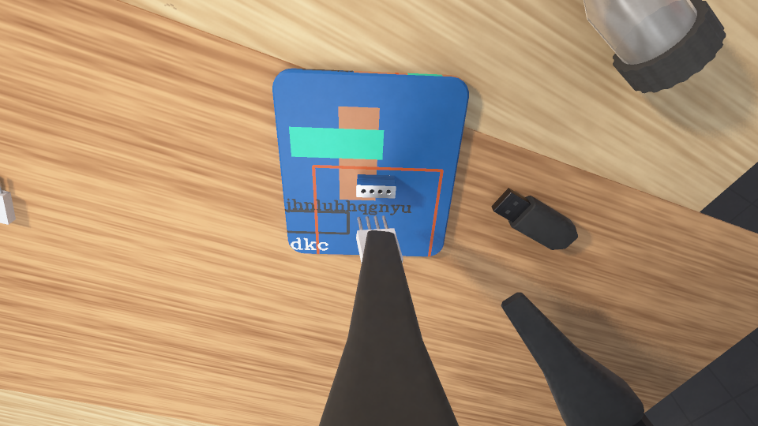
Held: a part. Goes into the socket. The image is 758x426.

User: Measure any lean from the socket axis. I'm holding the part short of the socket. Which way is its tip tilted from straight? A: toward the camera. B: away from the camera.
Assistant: A
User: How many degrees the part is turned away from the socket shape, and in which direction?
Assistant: 4° clockwise
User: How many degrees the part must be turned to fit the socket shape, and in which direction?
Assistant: 4° counterclockwise
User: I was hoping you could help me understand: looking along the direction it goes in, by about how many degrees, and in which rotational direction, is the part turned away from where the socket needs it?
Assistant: 4° clockwise
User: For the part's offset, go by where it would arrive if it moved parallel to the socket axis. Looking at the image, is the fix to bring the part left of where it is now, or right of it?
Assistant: The fix is to bring it right.
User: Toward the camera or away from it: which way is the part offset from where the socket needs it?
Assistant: Away
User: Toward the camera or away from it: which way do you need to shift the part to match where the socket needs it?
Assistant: Toward
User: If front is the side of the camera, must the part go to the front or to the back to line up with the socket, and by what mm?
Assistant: To the front, 8 mm.
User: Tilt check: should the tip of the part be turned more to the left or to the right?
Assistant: right
